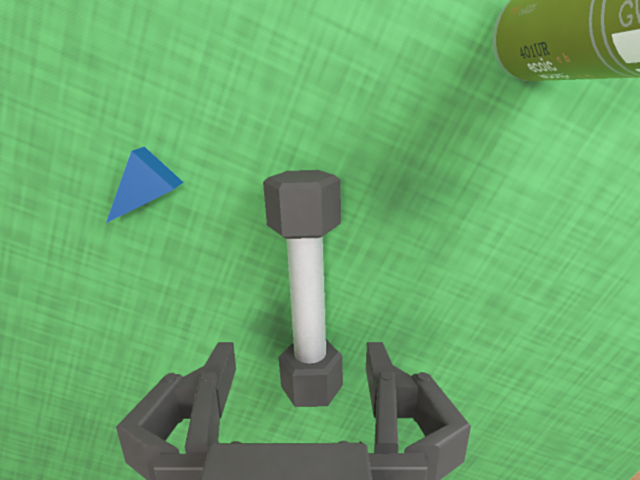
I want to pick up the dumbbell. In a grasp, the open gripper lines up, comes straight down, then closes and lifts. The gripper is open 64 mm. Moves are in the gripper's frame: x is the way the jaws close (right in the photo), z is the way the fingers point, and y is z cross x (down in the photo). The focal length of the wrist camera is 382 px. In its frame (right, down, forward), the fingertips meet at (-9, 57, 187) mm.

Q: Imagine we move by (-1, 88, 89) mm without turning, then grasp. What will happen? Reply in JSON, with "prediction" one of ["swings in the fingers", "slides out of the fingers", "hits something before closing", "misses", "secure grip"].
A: {"prediction": "swings in the fingers"}

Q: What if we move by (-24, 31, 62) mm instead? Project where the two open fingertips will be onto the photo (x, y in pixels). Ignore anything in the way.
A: (221, 334) and (317, 333)

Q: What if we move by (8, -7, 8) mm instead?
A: (252, 333) and (380, 333)

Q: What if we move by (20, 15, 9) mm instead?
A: (279, 368) and (402, 367)

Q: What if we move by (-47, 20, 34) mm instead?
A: (171, 345) and (279, 345)
